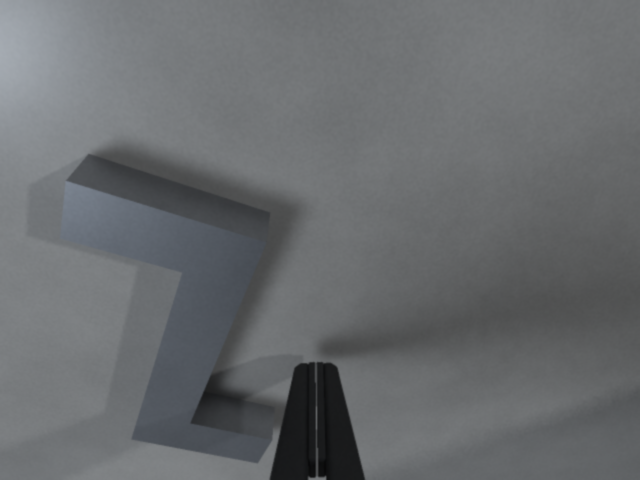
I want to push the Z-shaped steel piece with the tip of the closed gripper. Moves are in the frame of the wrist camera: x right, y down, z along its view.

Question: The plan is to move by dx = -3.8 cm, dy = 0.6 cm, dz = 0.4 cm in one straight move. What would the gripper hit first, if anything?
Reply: The Z-shaped steel piece

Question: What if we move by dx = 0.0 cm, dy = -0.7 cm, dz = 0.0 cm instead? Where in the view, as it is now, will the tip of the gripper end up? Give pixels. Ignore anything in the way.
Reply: (314, 346)
